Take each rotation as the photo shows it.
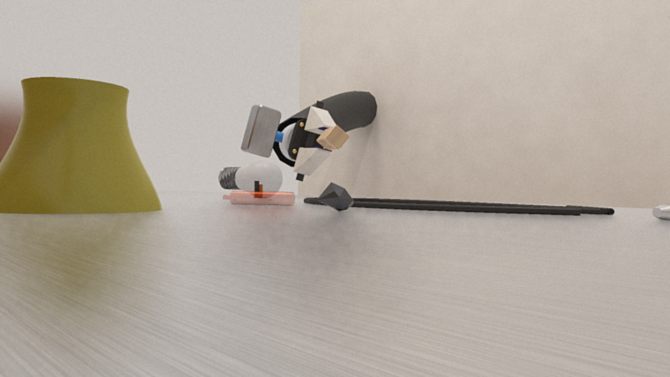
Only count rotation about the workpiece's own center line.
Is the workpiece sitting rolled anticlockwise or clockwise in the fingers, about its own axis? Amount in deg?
24 degrees clockwise
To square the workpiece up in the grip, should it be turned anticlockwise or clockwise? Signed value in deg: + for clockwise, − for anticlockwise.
-24
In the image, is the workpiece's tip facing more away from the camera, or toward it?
Toward
